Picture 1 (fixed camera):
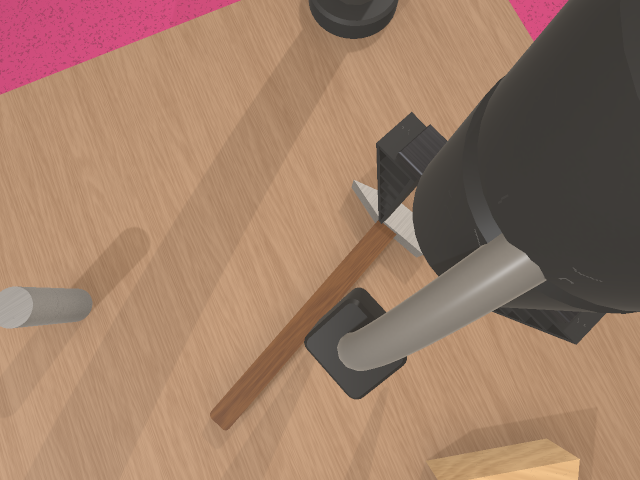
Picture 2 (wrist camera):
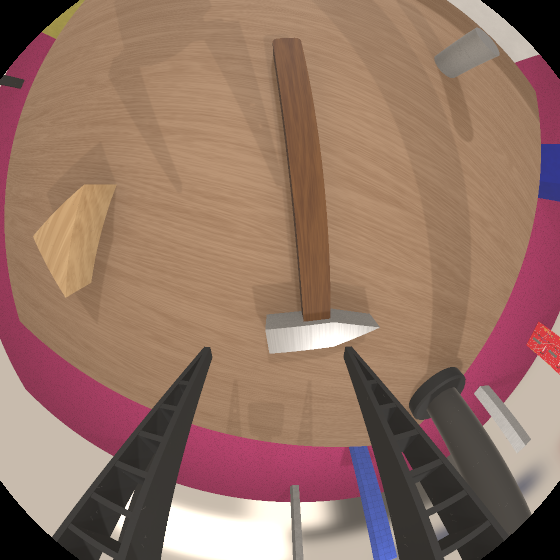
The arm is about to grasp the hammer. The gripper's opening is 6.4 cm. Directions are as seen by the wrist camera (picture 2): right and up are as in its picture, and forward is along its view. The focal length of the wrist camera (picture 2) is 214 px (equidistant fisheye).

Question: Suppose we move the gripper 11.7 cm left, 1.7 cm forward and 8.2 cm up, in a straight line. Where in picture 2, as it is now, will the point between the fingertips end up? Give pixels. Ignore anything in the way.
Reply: (111, 211)

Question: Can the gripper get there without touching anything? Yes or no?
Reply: No

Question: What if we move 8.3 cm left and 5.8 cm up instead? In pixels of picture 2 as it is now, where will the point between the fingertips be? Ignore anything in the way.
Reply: (127, 238)

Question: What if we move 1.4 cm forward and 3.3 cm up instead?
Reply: (278, 284)

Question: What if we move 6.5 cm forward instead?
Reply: (278, 325)

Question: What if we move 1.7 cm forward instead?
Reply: (277, 344)

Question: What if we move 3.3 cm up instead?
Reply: (277, 282)

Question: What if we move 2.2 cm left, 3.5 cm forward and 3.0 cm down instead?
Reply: (245, 378)

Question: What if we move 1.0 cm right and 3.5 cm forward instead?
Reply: (293, 336)
